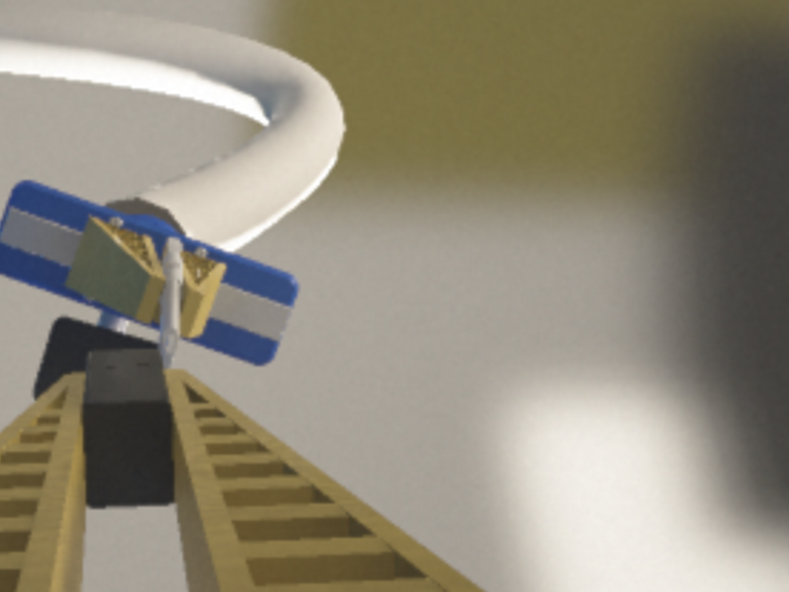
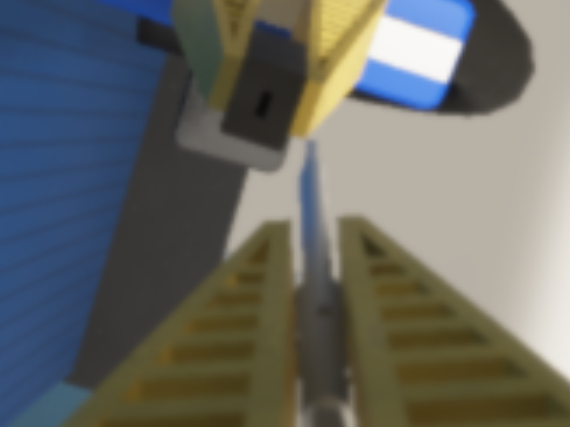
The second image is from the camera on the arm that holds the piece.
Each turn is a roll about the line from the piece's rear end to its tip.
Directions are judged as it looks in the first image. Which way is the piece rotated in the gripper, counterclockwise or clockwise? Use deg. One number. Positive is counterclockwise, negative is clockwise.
9
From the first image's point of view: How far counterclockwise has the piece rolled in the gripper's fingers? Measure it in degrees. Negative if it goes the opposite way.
9
